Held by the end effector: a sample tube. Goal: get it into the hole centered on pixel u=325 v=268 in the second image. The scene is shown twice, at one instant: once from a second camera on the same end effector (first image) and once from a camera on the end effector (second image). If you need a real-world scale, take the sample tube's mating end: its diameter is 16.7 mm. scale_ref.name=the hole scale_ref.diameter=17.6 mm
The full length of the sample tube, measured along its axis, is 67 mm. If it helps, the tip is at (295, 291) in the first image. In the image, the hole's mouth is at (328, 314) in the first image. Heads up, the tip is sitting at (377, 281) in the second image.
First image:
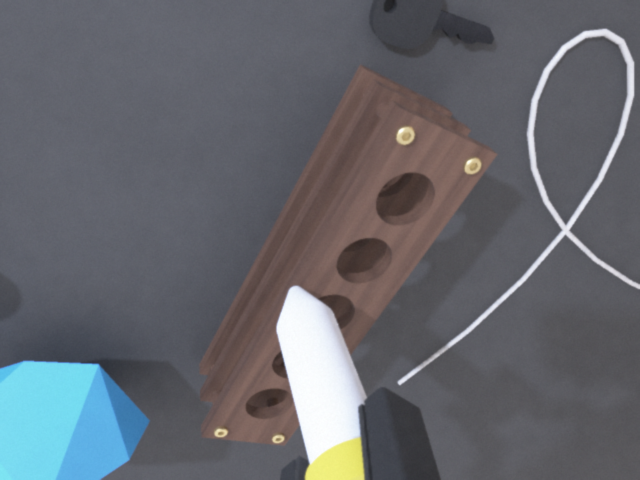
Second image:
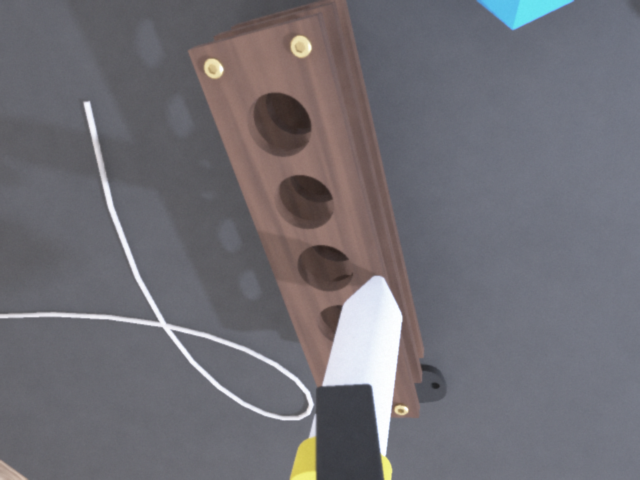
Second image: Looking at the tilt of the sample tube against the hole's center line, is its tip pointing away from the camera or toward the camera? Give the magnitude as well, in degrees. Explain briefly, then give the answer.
If it were straight, the sample tube would be seen about 38° from end-on
It's seen about 41° from end-on
Its tail end leans 41 - 38 = 3° away from the camera, so its tip points toward the camera
=> toward, 3°
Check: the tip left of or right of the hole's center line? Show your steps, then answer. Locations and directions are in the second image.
Tip at (377, 281), hole at (325, 268)
Gap along the axis ≈ 0.3 mm
Pushed straight in, it lands at (378, 280)
Its miss has a component of 54.2 px right
Scale that way ≈ 3.3 px/mm
Offset = 54.2 / 3.3 = 16.4 mm
=> right
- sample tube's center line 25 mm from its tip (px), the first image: (314, 350)
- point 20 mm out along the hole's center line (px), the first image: (344, 362)
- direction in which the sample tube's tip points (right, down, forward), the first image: [-0.24, -0.55, 0.80]
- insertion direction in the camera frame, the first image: [-0.21, -0.58, 0.78]
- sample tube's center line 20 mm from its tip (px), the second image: (368, 328)
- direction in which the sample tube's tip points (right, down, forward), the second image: [0.21, -0.58, 0.78]
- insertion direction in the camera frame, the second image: [0.22, -0.54, 0.81]
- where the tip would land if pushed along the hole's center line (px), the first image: (295, 290)
